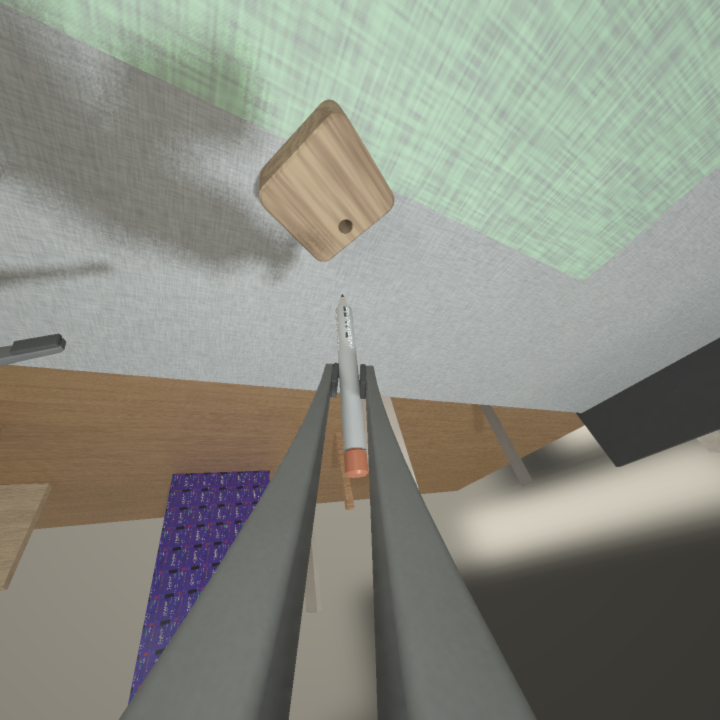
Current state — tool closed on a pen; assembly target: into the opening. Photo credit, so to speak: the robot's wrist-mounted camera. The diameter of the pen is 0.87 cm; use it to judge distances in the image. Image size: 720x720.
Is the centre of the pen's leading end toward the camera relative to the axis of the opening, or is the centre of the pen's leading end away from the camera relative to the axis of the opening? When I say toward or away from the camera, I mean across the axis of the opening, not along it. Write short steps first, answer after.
Leading end at (342, 294), opening at (345, 227)
Gap along the axis ≈ 81.8 mm
Pushed straight in, it lands at (323, 222)
Its miss has a component of 12.2 px toward the camera
Scale that way ≈ 1.38 px/mm
Offset = 12.2 / 1.38 = 8.8 mm
So: toward
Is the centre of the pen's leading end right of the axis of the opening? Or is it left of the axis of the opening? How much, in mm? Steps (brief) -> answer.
Leading end at (342, 294), opening at (345, 227)
Gap along the axis ≈ 81.8 mm
Pushed straight in, it lands at (323, 222)
Its miss has a component of 19.8 px left
Scale that way ≈ 1.4 px/mm
Offset = 19.8 / 1.4 = 14.1 mm
So: left, 14.1 mm
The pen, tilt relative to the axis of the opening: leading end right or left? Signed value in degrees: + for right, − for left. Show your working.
Leading end at (342, 294)
50 mm back along its center line: (348, 375)
If it were straight, that would be at (361, 367)
The difference has a component of 14.8 px left
At about 2.29 px/mm, that's 14.8 / 2.29 = 6.5 mm
Its tail end leans asin(6.5 / 50) = 7° that way, so its leading end points right
So: +7
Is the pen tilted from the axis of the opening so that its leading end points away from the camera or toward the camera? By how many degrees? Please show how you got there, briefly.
If it were straight, the pen would be seen about 39° from end-on
It's seen about 44° from end-on
Its tail end leans 44 - 39 = 5° away from the camera, so its leading end points toward the camera
So: toward, 5°
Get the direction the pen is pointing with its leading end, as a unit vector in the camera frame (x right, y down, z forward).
[-0.08, -0.84, 0.53]
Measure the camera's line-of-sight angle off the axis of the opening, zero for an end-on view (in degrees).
28°
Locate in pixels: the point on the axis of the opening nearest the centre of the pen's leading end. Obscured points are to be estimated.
(370, 298)
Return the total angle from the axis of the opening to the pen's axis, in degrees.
9°
